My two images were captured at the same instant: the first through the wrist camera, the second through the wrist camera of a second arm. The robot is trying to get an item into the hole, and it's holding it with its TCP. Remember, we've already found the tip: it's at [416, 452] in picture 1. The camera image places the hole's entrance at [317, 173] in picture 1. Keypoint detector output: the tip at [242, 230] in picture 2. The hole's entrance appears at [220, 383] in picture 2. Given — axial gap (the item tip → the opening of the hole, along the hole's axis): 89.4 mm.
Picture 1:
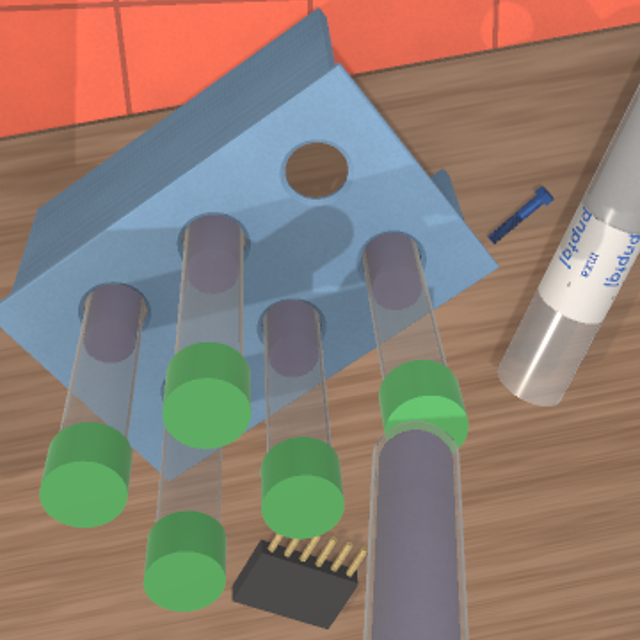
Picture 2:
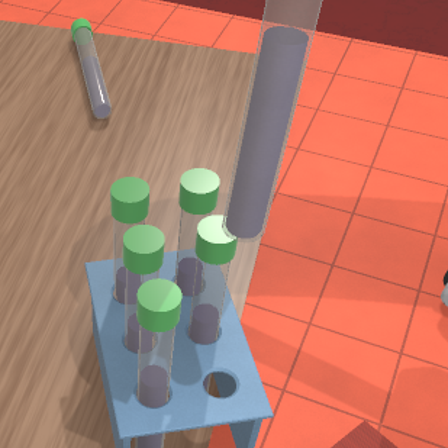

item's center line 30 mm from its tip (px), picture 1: [416, 615]
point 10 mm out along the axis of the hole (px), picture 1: [319, 195]
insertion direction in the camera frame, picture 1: [-0.12, -0.47, 0.87]
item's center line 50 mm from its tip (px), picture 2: [279, 64]
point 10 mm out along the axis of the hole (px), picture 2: [222, 368]
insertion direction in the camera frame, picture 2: [0.05, 0.62, 0.78]
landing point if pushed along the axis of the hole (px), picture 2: [211, 400]
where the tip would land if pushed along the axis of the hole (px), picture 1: [361, 171]

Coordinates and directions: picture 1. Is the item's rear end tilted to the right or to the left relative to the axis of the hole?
left

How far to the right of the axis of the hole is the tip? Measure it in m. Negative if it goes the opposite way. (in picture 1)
0.0090

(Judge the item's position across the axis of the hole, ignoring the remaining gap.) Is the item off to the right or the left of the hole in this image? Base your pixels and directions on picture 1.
The right
